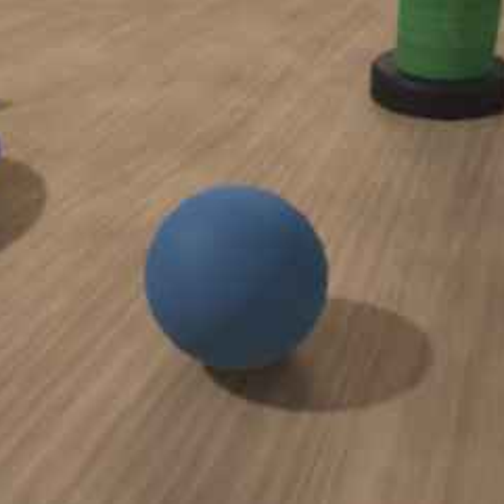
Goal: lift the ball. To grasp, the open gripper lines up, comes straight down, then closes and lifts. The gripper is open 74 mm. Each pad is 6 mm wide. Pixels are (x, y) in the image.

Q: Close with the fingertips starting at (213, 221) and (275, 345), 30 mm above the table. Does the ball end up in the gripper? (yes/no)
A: yes
